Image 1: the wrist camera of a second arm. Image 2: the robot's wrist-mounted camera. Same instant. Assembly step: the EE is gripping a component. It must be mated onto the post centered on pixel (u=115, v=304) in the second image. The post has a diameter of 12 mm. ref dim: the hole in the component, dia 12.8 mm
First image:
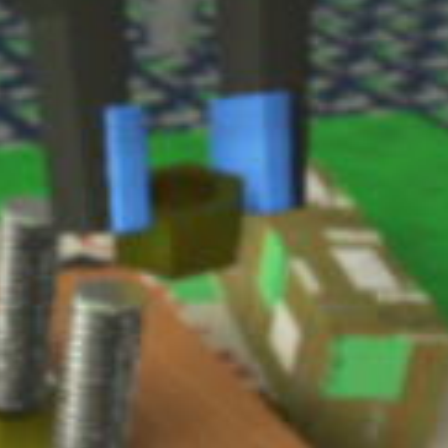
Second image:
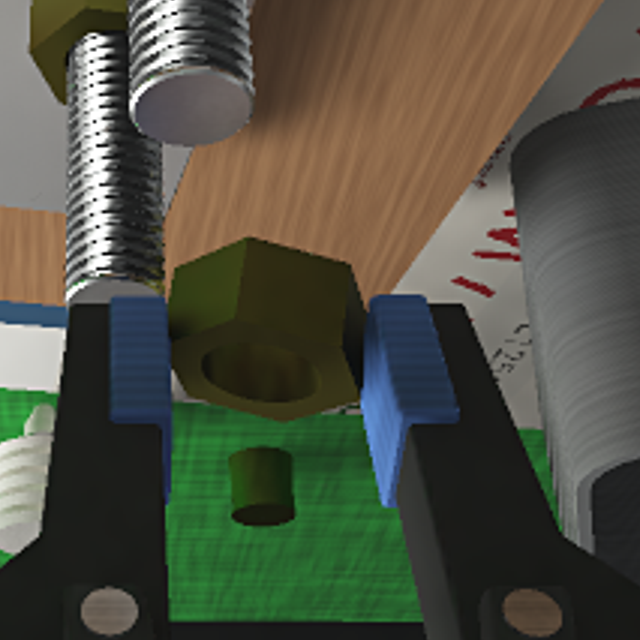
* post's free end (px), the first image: x=109, y=292
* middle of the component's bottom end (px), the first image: x=178, y=250
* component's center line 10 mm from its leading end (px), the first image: x=178, y=191
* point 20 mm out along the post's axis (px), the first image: x=126, y=163
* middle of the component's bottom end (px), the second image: x=272, y=291
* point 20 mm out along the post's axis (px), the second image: x=116, y=467
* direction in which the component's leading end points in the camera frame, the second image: [0.20, -0.82, 0.54]
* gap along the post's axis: 2.2 mm
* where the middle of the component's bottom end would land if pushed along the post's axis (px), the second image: x=271, y=274
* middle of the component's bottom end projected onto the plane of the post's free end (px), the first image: x=176, y=263

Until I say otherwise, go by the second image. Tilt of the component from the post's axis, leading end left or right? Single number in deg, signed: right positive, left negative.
11

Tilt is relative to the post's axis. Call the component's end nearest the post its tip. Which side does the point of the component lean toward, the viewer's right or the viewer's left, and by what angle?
The viewer's right, 11°

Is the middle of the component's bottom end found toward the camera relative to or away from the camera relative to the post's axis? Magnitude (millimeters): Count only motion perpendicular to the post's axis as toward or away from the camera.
toward, 5.2 mm

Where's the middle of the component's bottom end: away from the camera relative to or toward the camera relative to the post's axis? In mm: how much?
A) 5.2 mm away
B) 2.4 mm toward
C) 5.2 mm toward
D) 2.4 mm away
C

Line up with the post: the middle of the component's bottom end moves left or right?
left

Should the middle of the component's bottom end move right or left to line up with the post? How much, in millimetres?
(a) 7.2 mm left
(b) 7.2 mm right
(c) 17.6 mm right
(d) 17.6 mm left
d
